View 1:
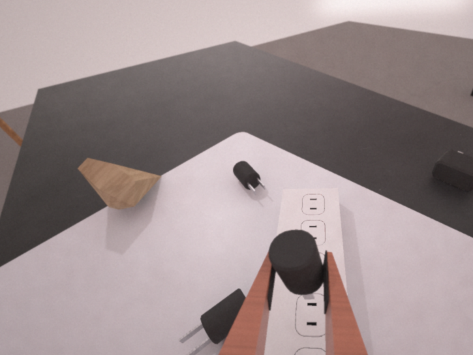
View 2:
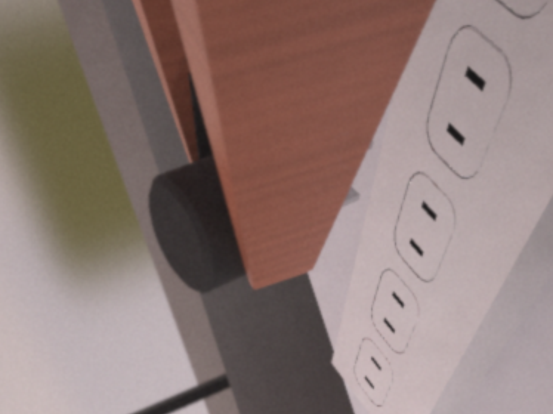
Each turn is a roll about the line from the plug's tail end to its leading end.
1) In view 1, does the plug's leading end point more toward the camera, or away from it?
Away
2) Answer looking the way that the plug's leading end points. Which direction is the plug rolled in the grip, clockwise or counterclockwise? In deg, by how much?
Counterclockwise, 1°
